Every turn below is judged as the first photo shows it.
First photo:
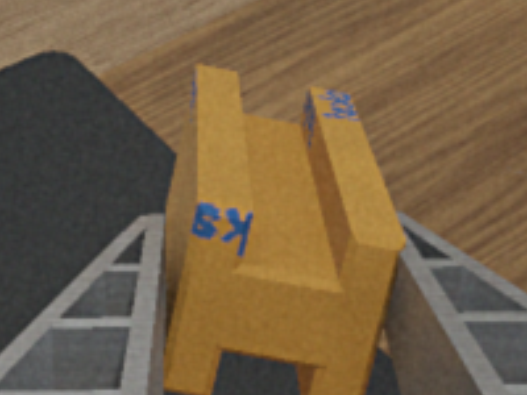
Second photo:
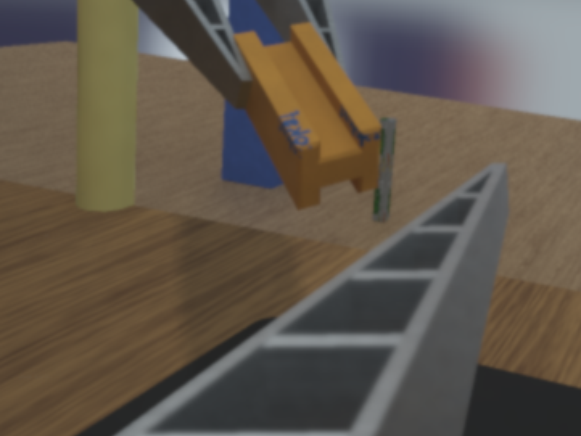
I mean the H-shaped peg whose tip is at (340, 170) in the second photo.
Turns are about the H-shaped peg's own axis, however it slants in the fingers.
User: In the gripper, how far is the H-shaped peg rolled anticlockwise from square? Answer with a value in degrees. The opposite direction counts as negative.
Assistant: -13

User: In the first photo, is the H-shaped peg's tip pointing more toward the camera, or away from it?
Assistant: Away

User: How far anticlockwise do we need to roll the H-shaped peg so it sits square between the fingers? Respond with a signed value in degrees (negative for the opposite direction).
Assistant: 13
